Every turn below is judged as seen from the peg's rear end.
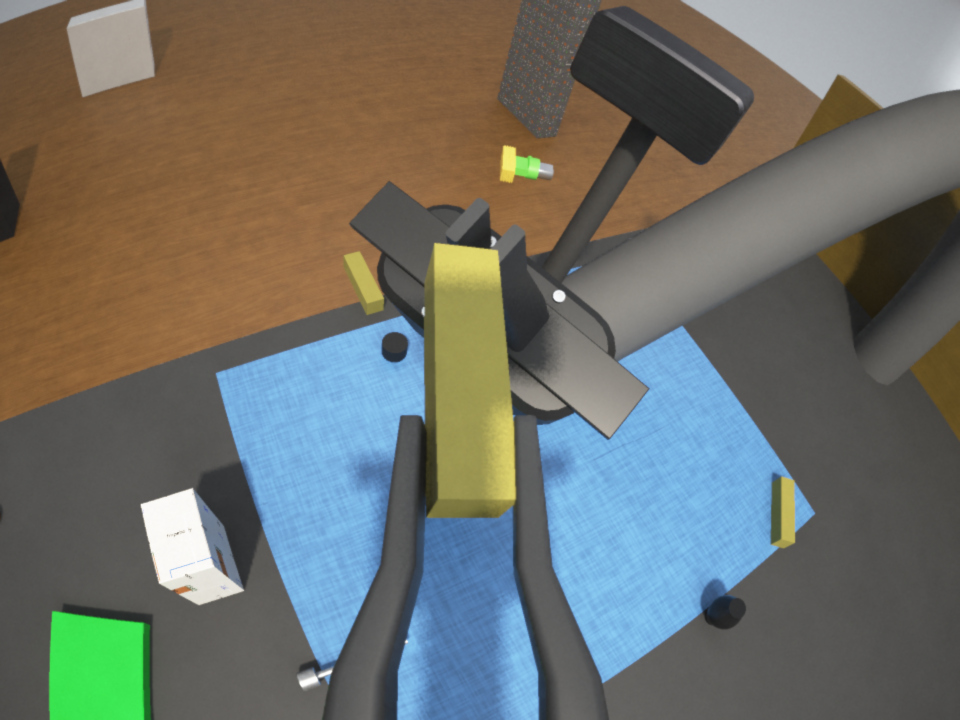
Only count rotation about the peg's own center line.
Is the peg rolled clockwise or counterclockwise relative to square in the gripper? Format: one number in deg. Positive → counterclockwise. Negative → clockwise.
-14
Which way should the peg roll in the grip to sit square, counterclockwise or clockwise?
counterclockwise
